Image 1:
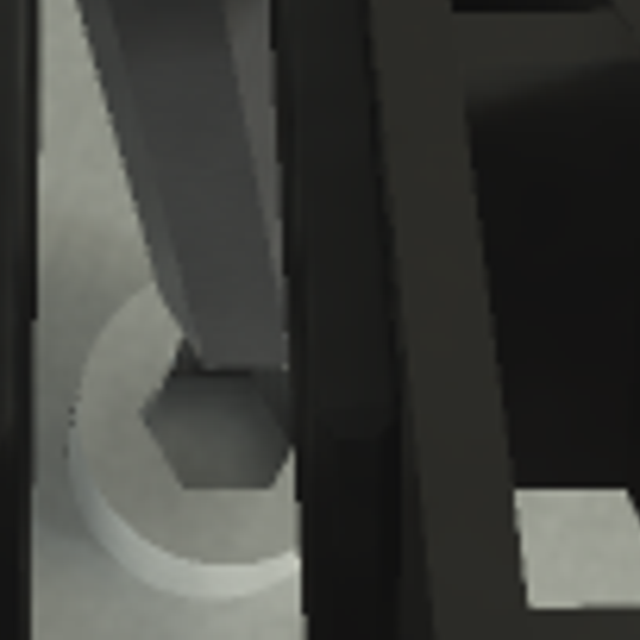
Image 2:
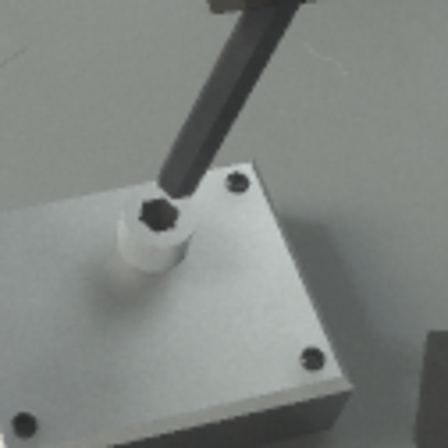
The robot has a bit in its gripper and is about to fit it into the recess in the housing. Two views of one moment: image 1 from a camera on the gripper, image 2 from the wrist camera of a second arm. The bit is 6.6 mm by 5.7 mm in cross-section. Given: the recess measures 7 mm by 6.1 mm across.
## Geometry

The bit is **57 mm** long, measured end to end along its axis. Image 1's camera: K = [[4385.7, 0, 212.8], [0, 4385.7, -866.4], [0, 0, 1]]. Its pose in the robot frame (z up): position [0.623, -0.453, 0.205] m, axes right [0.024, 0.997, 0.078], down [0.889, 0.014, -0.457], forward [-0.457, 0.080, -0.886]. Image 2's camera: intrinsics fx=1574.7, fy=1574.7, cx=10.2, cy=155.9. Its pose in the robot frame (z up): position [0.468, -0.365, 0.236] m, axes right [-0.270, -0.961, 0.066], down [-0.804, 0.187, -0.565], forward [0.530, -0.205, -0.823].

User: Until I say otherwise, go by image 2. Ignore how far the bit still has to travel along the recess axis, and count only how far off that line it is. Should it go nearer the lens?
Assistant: No
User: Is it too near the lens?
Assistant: Yes
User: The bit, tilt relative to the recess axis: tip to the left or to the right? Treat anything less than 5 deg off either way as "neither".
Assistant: Left
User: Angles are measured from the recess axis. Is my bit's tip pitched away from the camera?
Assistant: No.
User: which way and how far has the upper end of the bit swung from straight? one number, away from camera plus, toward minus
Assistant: +2°
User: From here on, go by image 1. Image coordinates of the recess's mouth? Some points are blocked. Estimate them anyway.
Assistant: x=225, y=412
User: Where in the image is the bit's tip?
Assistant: x=247, y=294
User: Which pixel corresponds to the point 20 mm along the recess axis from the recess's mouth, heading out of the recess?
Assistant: x=269, y=302
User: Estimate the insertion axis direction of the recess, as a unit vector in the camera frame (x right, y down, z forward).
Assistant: [-0.08, 0.46, 0.89]
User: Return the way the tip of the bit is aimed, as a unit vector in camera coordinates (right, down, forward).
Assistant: [0.06, 0.49, 0.87]
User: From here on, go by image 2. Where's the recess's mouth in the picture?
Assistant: x=159, y=215
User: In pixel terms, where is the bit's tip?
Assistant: x=175, y=184
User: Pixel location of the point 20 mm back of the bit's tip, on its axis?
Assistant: x=216, y=108
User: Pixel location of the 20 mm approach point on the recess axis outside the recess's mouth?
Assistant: x=178, y=143
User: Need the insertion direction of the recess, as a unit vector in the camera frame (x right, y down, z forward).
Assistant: [-0.07, 0.56, 0.82]
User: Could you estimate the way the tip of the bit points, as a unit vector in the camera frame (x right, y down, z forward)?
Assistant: [-0.21, 0.55, 0.81]
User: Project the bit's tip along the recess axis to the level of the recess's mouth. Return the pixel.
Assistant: x=164, y=225
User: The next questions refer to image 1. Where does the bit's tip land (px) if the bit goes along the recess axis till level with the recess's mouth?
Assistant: x=221, y=360
